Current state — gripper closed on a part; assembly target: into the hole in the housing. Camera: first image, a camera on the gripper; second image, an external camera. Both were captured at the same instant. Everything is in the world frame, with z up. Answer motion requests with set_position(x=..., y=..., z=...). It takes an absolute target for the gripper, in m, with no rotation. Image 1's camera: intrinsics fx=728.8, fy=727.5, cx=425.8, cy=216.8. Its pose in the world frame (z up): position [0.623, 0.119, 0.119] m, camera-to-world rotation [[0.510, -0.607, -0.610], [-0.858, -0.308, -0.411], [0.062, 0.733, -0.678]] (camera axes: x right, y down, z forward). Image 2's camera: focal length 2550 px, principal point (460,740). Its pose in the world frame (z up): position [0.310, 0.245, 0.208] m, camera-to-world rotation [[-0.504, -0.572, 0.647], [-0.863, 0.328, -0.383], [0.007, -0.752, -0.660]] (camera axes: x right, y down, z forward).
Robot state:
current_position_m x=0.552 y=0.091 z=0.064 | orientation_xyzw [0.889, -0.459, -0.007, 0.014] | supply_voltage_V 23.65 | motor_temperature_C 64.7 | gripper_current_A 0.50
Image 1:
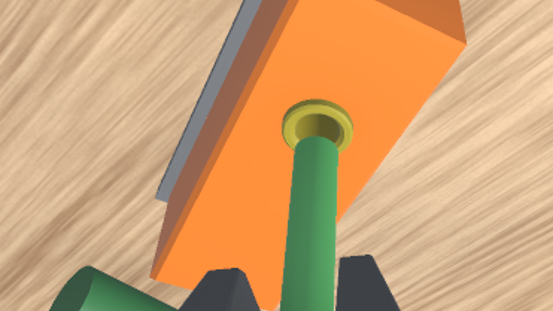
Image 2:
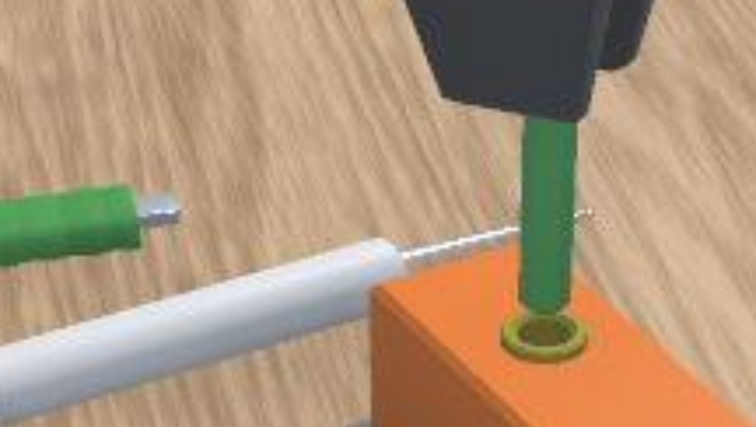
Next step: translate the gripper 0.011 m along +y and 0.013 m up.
set_position(x=0.552, y=0.102, z=0.077)
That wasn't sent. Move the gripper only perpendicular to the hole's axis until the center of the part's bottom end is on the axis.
set_position(x=0.552, y=0.091, z=0.064)
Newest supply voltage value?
23.65 V
